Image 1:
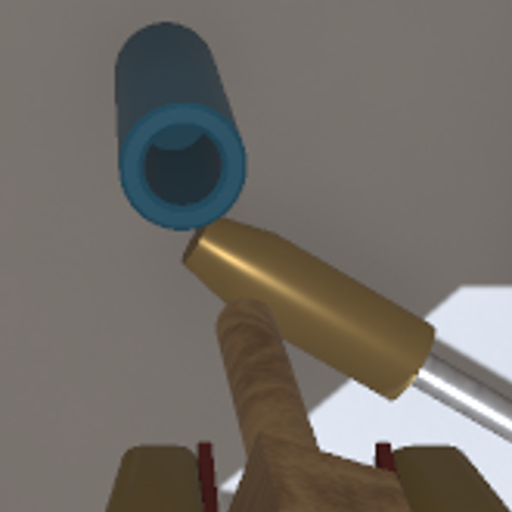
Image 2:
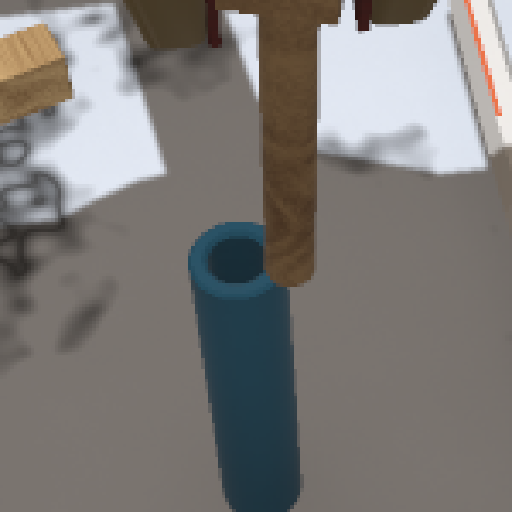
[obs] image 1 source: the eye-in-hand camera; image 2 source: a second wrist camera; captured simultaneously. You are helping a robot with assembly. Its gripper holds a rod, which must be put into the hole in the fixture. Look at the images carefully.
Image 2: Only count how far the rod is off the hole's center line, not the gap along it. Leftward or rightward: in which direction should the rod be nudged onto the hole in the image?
Leftward

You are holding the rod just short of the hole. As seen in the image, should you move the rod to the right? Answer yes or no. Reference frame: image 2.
No

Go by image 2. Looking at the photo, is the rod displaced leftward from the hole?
No

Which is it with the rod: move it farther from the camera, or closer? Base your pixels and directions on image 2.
Move it farther from the camera, 10 mm.

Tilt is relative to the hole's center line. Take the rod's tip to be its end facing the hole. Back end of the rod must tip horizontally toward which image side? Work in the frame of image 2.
Left

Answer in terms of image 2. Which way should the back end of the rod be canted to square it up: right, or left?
It should be canted left.

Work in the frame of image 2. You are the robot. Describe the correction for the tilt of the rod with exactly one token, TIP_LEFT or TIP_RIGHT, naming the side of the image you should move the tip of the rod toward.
TIP_RIGHT

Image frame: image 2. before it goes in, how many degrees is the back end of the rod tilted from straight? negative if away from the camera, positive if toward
+3°
